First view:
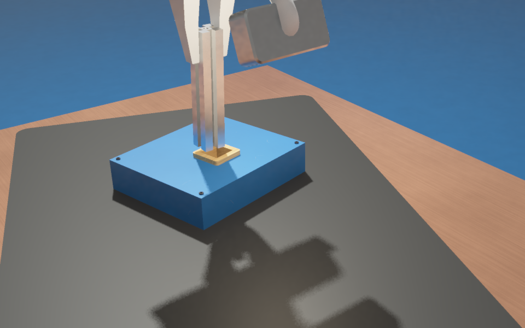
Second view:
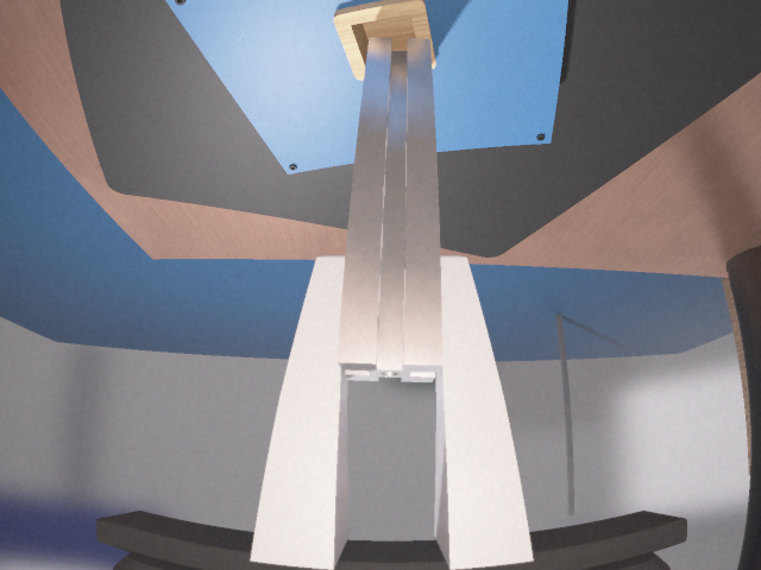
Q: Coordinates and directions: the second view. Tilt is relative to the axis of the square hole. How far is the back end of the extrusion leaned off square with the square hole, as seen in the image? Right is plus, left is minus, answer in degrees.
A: -1.6°
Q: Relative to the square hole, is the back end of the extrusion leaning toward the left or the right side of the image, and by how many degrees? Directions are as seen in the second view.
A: Toward the left side, 1.6 degrees
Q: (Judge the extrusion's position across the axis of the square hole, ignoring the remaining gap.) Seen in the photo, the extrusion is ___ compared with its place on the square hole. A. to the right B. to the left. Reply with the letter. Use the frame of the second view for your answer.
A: A
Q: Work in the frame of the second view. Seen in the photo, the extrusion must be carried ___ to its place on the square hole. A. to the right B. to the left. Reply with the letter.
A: B
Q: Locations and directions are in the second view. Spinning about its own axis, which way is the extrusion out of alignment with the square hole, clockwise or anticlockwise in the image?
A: It's out clockwise.
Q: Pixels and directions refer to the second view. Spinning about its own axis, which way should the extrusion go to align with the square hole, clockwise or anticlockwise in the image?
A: It should go anticlockwise.
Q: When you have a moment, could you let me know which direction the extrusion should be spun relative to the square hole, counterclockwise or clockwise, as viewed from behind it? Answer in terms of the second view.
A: Counterclockwise
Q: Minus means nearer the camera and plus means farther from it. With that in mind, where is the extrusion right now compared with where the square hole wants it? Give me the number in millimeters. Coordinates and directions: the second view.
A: +5 mm
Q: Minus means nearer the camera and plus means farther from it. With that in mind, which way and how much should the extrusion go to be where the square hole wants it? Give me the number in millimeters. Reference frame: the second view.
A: -5 mm
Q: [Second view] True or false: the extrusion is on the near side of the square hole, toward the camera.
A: False
